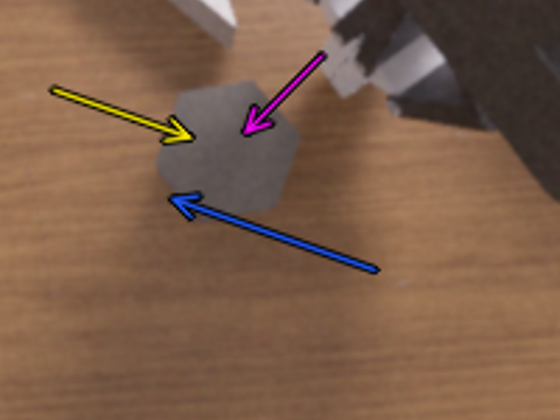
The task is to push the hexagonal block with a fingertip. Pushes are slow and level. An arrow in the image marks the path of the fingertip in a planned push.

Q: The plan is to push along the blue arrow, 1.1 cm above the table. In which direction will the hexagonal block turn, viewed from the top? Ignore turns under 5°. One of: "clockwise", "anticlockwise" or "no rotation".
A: clockwise
